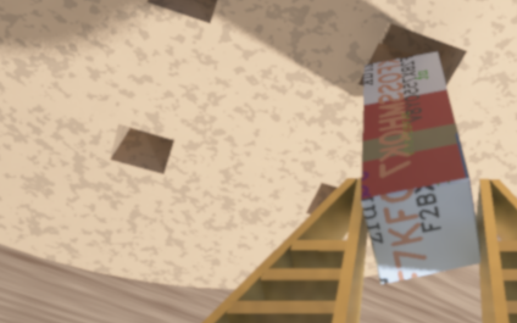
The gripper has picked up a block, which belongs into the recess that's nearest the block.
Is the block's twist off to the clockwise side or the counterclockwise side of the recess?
counterclockwise
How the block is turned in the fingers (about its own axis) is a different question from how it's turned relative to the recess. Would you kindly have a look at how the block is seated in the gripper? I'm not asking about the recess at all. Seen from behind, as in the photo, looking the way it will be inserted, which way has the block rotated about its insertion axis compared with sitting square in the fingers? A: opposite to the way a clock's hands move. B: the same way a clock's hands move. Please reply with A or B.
A
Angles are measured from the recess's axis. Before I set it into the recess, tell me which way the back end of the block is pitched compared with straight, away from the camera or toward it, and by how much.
Toward the camera by 13°
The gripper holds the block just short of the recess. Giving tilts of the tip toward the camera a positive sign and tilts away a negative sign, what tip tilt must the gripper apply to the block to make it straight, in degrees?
+13°
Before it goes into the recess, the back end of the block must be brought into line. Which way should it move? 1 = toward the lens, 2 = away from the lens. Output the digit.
2
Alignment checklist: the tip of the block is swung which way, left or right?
left
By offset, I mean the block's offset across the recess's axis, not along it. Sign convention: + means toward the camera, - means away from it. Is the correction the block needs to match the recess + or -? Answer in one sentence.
The correction is +.
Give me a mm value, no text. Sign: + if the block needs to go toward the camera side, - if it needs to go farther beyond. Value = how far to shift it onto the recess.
2
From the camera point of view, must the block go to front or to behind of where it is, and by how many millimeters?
To front, 2 mm
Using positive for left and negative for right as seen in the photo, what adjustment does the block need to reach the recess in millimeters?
-1 mm
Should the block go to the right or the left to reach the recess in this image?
The right
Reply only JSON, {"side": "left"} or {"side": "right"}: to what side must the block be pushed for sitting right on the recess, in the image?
{"side": "right"}
